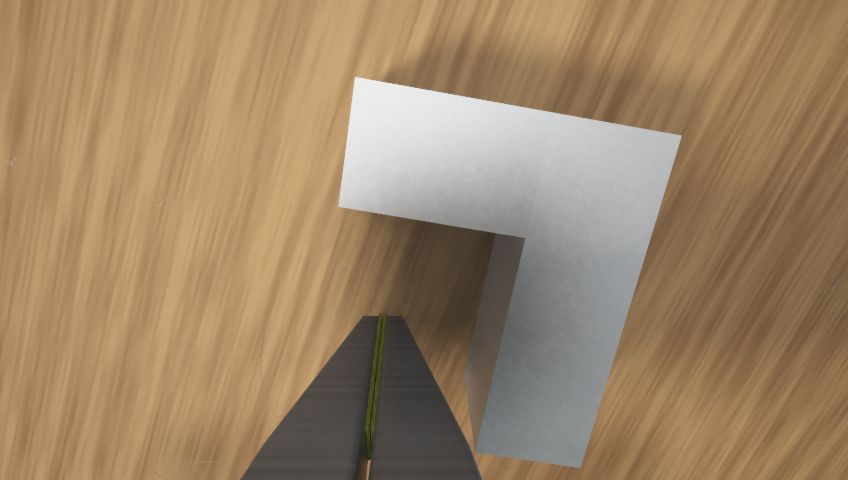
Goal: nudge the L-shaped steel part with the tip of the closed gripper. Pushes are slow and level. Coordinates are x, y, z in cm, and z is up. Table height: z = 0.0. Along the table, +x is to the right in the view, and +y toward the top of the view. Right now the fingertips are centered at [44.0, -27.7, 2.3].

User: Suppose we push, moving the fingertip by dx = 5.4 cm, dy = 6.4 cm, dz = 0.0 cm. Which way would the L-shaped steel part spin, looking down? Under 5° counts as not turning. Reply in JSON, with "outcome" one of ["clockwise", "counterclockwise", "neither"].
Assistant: {"outcome": "clockwise"}
